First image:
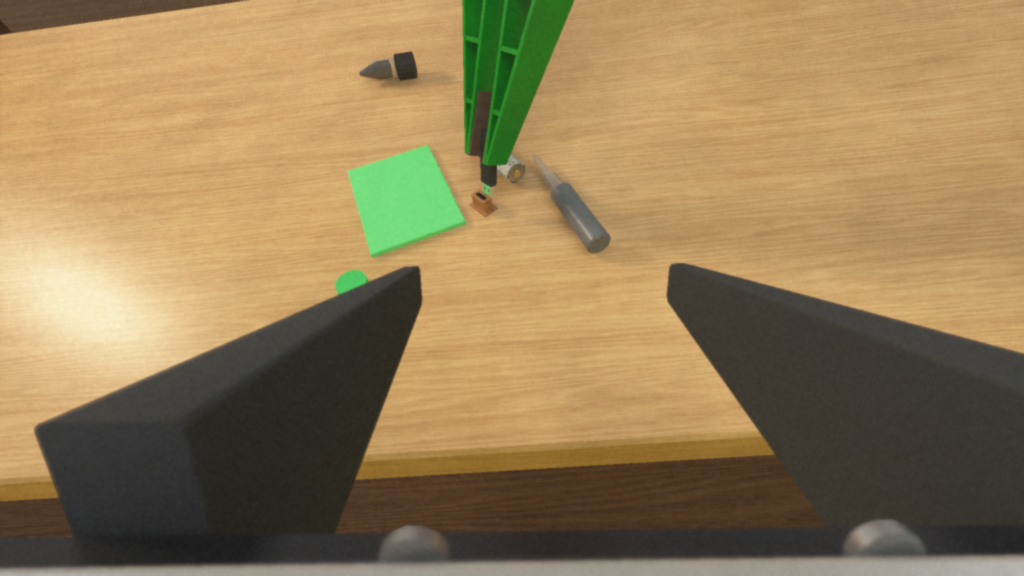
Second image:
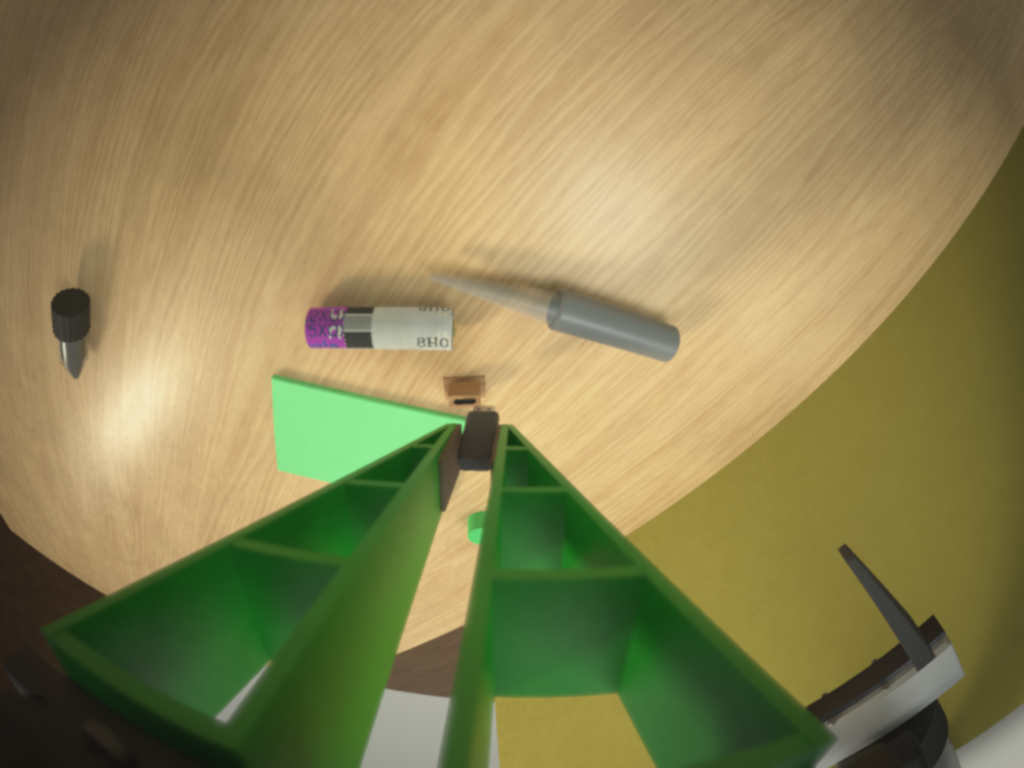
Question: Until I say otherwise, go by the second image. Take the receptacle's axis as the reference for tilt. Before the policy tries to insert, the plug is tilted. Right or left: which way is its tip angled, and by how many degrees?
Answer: Right, 6 degrees
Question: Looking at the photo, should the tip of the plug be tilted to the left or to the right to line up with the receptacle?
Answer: To the left.
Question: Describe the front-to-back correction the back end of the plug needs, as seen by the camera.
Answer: Leaning away from the camera
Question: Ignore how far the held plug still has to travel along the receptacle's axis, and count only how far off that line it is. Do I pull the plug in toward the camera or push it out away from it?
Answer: Push it out away from the camera, 1.2 mm.
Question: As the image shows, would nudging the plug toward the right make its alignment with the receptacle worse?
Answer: Yes
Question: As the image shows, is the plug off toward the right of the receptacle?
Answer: Yes
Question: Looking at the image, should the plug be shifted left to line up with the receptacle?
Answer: Yes
